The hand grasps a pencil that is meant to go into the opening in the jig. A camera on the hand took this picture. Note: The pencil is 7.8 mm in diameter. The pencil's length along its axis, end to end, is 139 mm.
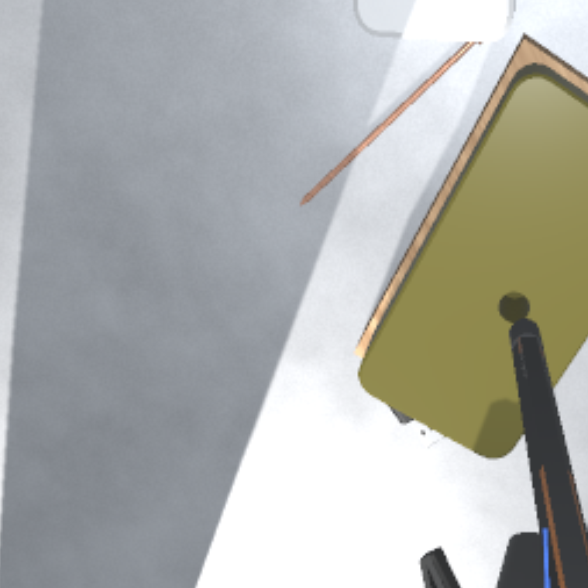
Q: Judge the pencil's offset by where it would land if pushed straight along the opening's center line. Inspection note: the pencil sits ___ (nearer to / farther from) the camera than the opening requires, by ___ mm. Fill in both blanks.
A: Nearer to, 4 mm
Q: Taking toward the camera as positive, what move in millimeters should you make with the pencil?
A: -4 mm
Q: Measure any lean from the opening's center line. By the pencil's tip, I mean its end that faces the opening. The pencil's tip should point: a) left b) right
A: b
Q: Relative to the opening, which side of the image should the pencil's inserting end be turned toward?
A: Right
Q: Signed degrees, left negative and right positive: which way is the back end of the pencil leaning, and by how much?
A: +4°
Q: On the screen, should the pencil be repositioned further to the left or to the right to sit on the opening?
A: It should be repositioned further to the left.
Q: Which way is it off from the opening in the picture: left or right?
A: Right
